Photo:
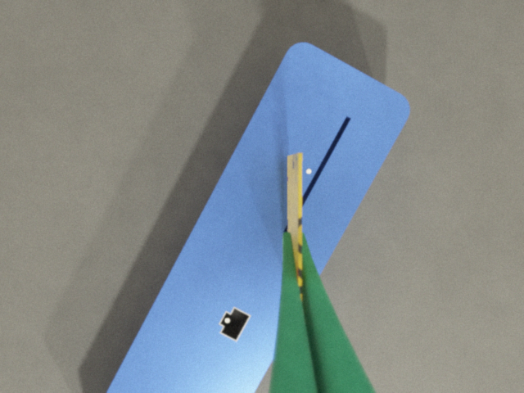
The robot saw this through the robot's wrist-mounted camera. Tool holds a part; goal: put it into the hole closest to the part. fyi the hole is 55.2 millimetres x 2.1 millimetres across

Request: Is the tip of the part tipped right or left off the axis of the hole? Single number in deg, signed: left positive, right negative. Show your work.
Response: Tip at [288, 221]
50 mm back along its center line: [293, 243]
If it were straight, that would be at [297, 245]
The difference has a component of 4.3 px left
At about 3.26 px/mm, that's 4.3 / 3.26 = 1.3 mm
Its back end leans asin(1.3 / 50) = 1° that way, so its tip points right
=> -1
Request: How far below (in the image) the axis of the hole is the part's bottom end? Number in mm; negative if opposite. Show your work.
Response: Tip at [288, 221], hole at [316, 175]
Gap along the axis ≈ 4.3 mm
Pushed straight in, it lands at [287, 219]
Its miss has a component of 44.1 px toward the bottom of the picture
Scale that way ≈ 2.36 px/mm
Offset = 44.1 / 2.36 = 18.7 mm
=> +18.7
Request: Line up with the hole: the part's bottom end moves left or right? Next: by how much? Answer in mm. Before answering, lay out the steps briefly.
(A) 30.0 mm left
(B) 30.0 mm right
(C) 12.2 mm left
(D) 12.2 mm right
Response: Tip at [288, 221], hole at [316, 175]
Gap along the axis ≈ 4.3 mm
Pushed straight in, it lands at [287, 219]
Its miss has a component of 28.8 px left
Scale that way ≈ 2.37 px/mm
Offset = 28.8 / 2.37 = 12.2 mm
=> D
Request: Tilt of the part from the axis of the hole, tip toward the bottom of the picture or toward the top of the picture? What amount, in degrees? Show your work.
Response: Tip at [288, 221]
50 mm back along its center line: [293, 243]
If it were straight, that would be at [297, 245]
The difference has a component of 2.6 px toward the top of the picture
At about 3.21 px/mm, that's 2.6 / 3.21 = 0.8 mm
Its back end leans asin(0.8 / 50) = 1° that way, so its tip points toward the bottom of the picture
=> 1° down
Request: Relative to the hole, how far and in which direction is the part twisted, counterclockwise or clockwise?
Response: It's twisted 28° counterclockwise.
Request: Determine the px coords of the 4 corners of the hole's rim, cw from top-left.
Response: [346, 116], [350, 118], [287, 233], [283, 231]
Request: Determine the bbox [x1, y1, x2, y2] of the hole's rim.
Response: [283, 116, 350, 233]
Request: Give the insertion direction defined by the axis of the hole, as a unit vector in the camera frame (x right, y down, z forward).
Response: [0.00, -0.09, 1.00]
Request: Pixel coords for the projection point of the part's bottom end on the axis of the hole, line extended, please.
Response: [318, 176]
